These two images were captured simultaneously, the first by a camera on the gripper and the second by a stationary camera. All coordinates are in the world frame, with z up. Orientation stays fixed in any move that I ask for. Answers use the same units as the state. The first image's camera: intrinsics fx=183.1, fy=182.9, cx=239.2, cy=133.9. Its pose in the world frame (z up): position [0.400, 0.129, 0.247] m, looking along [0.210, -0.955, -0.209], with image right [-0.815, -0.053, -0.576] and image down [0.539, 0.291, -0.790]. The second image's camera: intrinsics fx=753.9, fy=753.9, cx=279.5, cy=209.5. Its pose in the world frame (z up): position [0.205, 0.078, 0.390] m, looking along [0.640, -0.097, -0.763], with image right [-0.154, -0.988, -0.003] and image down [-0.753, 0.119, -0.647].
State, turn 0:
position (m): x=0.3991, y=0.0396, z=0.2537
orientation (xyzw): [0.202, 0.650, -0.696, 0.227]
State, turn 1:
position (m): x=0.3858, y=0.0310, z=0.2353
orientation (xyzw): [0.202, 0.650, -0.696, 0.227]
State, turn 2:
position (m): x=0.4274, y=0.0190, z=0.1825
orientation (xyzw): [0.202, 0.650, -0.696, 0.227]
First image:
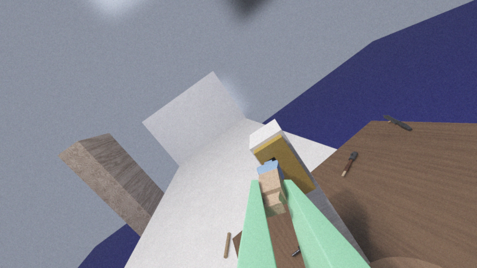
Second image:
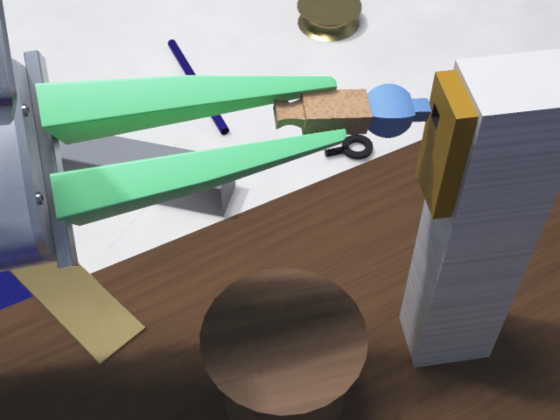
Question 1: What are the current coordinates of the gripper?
x=0.4274, y=0.0190, z=0.1825

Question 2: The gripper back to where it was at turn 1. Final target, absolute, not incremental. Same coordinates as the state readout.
x=0.3858, y=0.0310, z=0.2353
